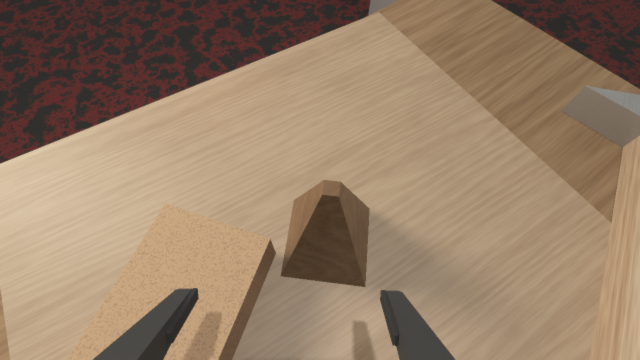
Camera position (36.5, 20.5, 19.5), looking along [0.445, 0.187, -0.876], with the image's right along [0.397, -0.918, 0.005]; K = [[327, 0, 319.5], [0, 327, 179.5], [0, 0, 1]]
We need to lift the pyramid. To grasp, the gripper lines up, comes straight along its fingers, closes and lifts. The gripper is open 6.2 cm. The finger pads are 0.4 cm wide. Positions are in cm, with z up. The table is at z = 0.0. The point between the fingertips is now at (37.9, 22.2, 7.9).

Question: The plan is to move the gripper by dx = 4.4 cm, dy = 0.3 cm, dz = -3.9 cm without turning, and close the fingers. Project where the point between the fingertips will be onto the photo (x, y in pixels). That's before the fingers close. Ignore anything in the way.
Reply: (328, 222)

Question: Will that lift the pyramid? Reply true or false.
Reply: true

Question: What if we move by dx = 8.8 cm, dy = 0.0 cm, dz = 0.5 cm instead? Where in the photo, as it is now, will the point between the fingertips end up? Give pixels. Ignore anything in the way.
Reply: (374, 103)

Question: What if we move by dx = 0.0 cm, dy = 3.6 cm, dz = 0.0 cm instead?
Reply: (199, 252)

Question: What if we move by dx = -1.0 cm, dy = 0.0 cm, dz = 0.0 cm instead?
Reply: (275, 324)

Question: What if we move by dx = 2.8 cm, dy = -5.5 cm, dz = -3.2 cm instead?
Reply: (438, 298)
